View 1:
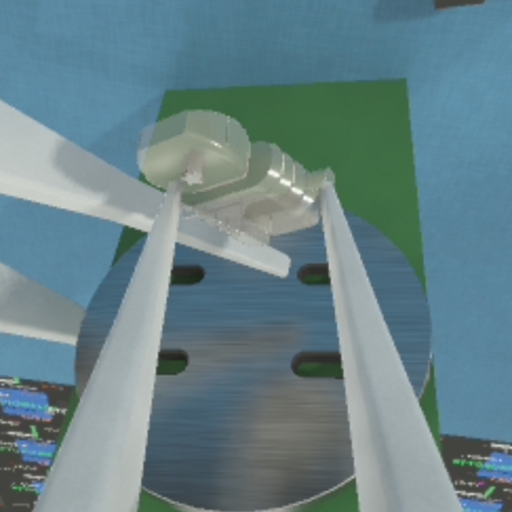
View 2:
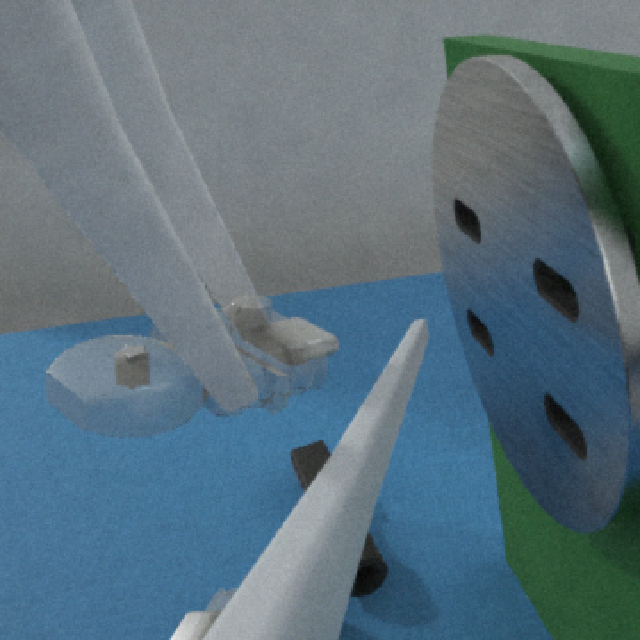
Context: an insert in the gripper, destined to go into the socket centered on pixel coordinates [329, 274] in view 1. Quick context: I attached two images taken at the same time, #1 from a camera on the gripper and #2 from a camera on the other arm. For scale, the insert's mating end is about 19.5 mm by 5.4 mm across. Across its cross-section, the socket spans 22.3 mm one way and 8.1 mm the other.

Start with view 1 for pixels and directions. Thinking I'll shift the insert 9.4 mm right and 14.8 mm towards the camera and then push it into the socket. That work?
No. That move goes the wrong way. Tilt the insert's back end 30 degrees right and 9 degrees away from the camera, pivoting on its tip. Roll it 4 degrees counterclockwise, as seen from its back end. Move the insert 9.4 mm right and 14.8 mm away from the camera. Then slide it straight in.

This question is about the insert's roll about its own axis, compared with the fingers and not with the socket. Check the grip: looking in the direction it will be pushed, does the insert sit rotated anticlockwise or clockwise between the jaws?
It sits rotated clockwise between the jaws.

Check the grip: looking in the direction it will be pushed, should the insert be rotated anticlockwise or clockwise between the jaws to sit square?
It should be rotated anticlockwise between the jaws.

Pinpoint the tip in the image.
(294, 223)

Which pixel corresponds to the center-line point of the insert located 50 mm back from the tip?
(188, 149)

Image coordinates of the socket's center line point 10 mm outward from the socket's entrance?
(327, 257)

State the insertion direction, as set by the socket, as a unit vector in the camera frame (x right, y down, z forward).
[0.14, 0.72, 0.68]

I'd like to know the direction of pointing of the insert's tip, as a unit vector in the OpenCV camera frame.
[0.60, 0.46, 0.65]

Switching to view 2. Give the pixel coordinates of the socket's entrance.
(480, 332)

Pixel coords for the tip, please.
(316, 335)

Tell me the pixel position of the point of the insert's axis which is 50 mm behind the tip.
(118, 386)

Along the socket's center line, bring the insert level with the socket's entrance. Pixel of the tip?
(482, 294)

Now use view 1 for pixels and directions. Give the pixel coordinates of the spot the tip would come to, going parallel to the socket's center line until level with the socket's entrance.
(308, 310)

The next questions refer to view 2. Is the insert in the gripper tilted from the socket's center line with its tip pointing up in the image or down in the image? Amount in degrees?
Up, 2 degrees

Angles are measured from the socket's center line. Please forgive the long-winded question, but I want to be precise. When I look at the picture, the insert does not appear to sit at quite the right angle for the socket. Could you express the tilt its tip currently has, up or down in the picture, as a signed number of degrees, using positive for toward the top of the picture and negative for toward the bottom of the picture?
+2°
